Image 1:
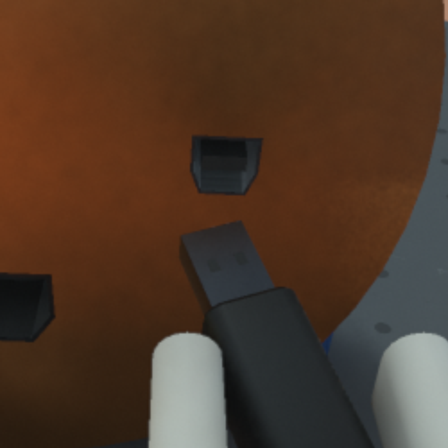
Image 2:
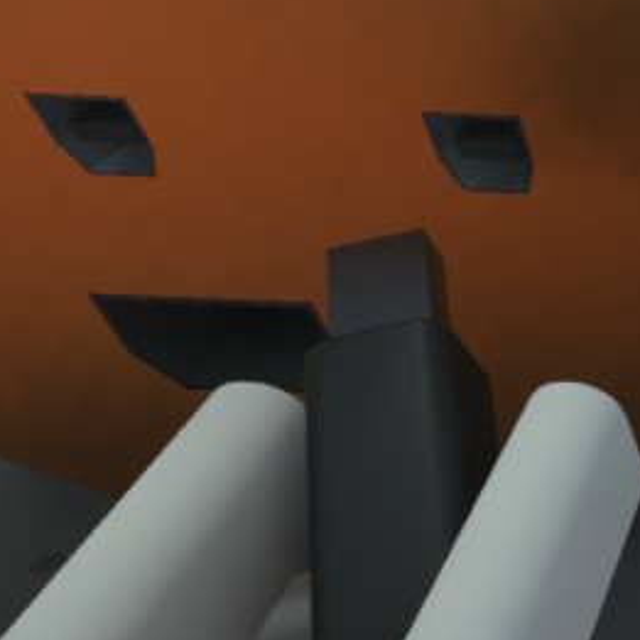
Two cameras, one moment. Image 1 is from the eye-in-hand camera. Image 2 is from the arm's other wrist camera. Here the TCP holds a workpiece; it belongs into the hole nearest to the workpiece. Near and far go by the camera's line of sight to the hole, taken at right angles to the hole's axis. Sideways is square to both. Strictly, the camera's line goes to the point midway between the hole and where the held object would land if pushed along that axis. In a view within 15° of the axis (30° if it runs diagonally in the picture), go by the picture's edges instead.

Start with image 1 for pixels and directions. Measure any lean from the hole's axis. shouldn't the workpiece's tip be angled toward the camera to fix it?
no

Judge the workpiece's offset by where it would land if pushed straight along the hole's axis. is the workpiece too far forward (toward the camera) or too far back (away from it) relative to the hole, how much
too far back, 1.7 mm

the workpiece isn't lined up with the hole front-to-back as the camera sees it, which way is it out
back, away from the camera

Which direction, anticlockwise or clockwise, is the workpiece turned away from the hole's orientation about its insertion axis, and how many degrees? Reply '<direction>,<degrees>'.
anticlockwise,3

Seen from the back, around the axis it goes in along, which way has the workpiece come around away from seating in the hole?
Counterclockwise

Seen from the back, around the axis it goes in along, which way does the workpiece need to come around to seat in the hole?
Clockwise

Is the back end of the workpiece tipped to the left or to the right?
right

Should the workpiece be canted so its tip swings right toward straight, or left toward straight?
Right

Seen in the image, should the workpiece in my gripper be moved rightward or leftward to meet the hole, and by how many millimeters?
Rightward, 2.9 mm

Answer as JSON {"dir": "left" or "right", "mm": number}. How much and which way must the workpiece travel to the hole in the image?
{"dir": "right", "mm": 2.9}

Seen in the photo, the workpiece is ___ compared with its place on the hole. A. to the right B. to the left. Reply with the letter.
B
